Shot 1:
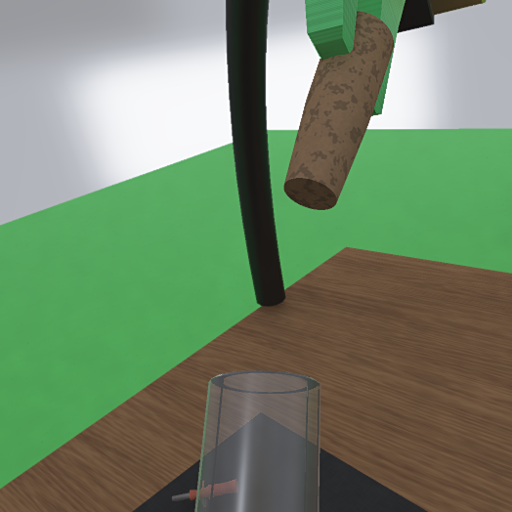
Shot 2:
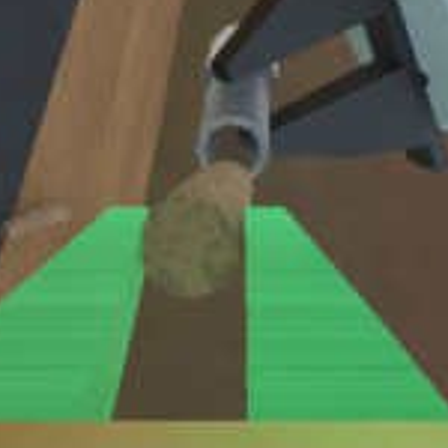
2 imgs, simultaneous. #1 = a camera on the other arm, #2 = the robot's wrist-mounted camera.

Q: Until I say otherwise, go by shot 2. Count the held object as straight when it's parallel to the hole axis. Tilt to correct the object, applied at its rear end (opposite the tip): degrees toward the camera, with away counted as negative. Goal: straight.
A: -13°
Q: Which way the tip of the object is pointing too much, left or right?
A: It points too much to the right.
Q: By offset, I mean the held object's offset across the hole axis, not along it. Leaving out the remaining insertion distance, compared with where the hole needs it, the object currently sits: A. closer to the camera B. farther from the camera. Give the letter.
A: A
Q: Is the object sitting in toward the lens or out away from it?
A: in
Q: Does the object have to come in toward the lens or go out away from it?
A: out
